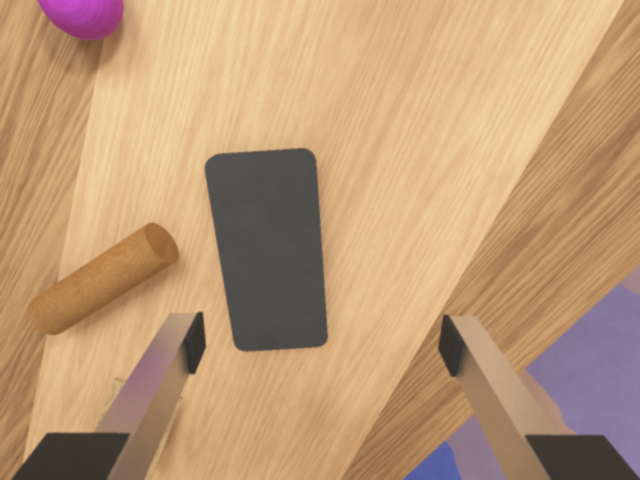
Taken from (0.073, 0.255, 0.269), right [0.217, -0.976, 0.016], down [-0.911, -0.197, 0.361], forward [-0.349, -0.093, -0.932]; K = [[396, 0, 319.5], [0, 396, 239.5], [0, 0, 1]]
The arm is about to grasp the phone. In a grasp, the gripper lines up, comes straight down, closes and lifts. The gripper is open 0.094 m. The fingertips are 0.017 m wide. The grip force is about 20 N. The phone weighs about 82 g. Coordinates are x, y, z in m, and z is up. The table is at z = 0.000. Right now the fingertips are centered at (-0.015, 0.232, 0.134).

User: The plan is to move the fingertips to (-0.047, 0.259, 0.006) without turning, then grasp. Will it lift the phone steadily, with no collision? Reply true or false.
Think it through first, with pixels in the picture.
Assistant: Open fingertips: (207, 258) and (337, 260)
Their height above the table: 0.006 m
Way in: clear.
The fingers overlap it by 0.003 m from their tips.
Width at the pads: 0.074 m
Once gripped, the pads press on it about 5° from head-on.
Weight: about 82 g
Center of mass: (272, 258), 0.001 m horizontally from the middle of where it's gripped
The pads can hold that.
Answer: true
